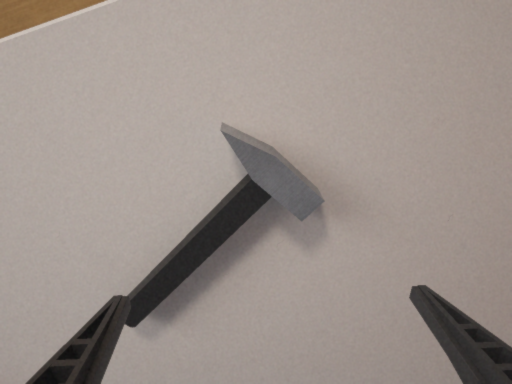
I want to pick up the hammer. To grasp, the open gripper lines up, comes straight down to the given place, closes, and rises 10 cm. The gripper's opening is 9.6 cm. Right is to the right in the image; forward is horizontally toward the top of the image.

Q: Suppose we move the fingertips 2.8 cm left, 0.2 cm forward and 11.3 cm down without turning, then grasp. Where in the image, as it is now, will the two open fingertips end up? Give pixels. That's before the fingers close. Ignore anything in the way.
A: (138, 172) and (286, 170)

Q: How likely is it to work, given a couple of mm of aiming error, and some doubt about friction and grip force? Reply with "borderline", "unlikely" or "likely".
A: unlikely
